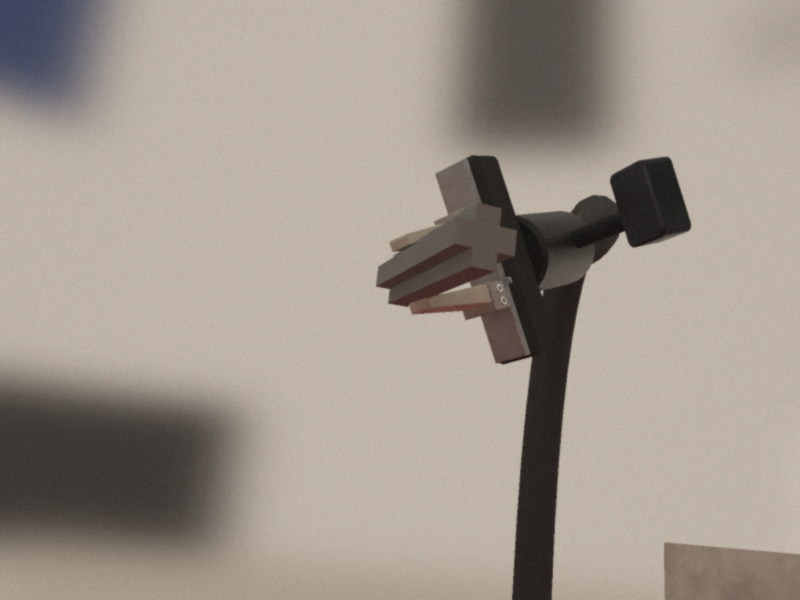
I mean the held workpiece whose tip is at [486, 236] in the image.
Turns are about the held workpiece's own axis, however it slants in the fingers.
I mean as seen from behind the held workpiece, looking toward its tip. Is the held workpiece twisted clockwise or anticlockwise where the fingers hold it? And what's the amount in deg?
25° anticlockwise
